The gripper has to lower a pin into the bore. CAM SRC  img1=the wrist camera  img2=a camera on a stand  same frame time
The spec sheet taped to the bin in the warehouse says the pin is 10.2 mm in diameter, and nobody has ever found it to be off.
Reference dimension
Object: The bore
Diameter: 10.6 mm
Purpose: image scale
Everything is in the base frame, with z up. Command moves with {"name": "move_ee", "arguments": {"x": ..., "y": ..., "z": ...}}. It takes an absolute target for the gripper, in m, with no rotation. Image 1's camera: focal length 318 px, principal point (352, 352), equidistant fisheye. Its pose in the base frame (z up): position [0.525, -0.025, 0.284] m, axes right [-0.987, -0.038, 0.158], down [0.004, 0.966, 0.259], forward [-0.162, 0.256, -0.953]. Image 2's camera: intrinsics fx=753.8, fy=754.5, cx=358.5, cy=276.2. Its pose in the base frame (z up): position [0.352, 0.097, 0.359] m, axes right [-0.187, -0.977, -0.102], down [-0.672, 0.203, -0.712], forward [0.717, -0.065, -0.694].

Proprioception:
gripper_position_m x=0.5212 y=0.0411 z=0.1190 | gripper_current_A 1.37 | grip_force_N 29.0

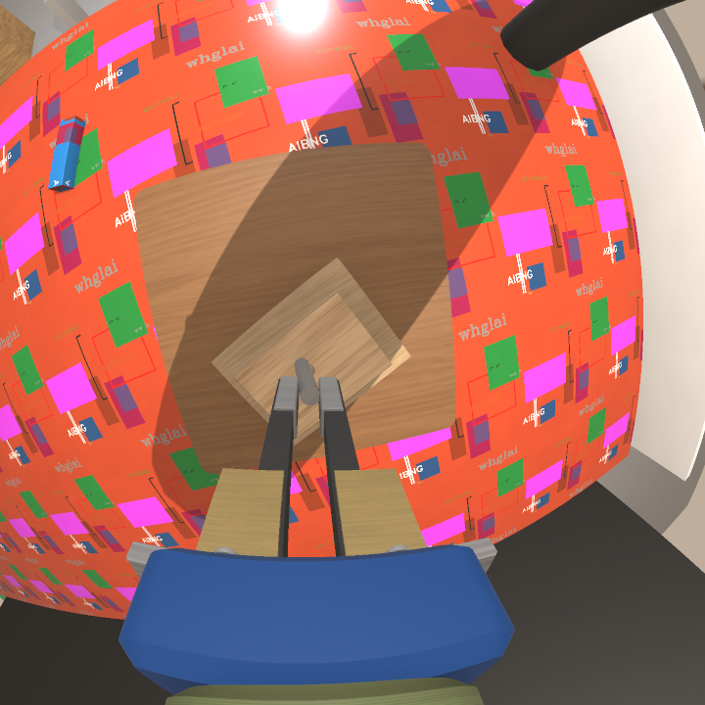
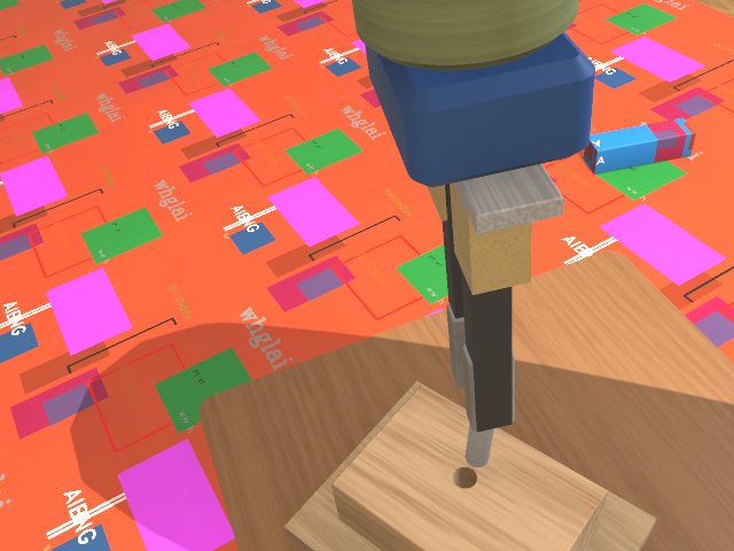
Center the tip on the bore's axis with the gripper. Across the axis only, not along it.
{"name": "move_ee", "arguments": {"x": 0.5169, "y": 0.0478, "z": 0.1190}}

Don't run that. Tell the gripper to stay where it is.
{"name": "move_ee", "arguments": {"x": 0.5212, "y": 0.0411, "z": 0.1190}}
